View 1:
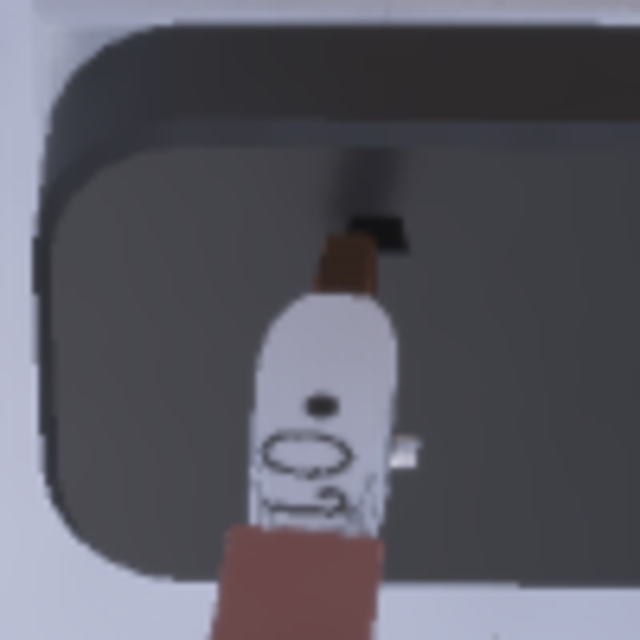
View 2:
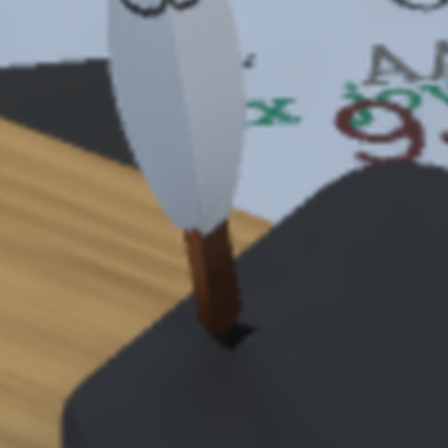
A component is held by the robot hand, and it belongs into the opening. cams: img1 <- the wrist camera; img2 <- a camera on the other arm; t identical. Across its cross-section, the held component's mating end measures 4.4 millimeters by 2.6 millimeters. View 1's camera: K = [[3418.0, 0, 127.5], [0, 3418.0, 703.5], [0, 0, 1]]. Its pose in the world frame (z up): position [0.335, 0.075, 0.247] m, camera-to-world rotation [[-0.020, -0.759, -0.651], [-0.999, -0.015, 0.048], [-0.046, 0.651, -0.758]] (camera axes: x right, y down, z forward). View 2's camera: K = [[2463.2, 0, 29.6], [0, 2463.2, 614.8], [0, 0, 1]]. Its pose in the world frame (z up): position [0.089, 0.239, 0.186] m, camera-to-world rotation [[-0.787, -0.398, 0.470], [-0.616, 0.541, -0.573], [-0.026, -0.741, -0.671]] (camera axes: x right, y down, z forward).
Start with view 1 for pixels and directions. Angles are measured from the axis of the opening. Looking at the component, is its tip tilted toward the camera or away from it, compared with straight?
away
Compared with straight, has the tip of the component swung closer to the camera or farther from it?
farther
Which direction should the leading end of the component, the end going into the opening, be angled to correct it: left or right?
left
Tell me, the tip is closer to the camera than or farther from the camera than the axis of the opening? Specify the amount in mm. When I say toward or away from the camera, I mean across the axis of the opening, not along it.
Closer, 0.3 mm
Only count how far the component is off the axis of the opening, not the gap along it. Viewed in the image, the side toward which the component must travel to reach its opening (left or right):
Right
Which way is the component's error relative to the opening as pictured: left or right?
Left
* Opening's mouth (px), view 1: [374, 235]
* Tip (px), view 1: [350, 241]
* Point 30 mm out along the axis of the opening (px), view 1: [378, 490]
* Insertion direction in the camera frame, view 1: [0.05, -0.65, 0.76]
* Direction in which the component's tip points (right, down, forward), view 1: [0.12, -0.53, 0.84]
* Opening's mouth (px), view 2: [232, 333]
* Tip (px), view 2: [220, 331]
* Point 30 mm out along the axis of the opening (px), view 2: [241, 67]
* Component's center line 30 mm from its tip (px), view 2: [175, 62]
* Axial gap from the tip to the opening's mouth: 1.1 mm
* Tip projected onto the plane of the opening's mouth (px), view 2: [220, 340]
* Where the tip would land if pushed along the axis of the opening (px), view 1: [350, 233]
